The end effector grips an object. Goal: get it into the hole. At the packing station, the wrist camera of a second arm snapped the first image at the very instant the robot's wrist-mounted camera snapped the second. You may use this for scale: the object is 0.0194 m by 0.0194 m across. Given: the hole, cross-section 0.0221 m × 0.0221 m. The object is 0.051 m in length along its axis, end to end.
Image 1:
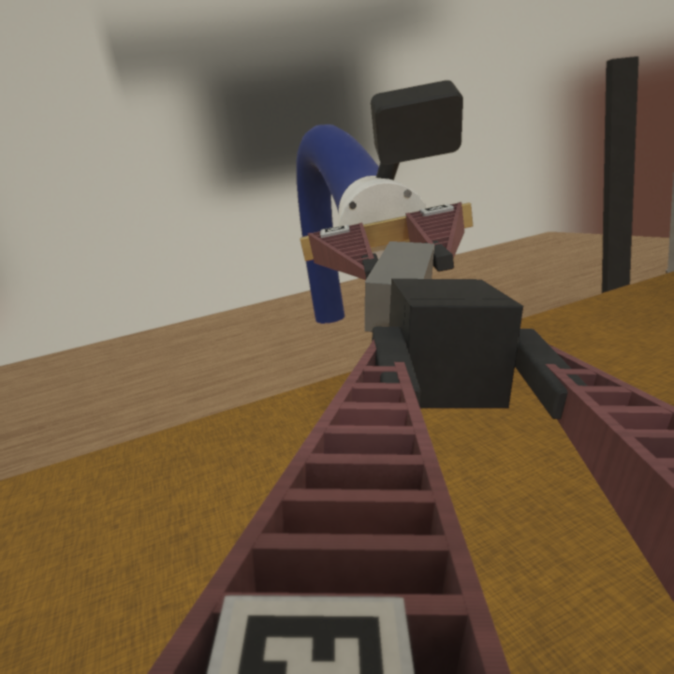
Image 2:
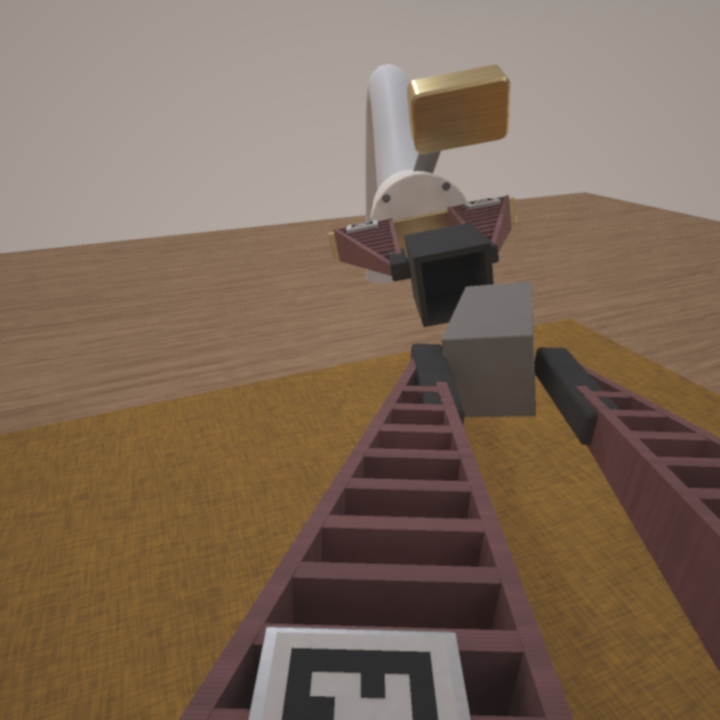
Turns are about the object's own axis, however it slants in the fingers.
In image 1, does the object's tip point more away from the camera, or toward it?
toward
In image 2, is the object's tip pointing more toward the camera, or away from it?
away
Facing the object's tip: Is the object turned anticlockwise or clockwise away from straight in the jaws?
clockwise
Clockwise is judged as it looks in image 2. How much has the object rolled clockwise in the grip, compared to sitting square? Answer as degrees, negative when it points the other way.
-11
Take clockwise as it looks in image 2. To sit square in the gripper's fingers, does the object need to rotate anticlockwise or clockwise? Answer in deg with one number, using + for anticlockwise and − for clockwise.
-11
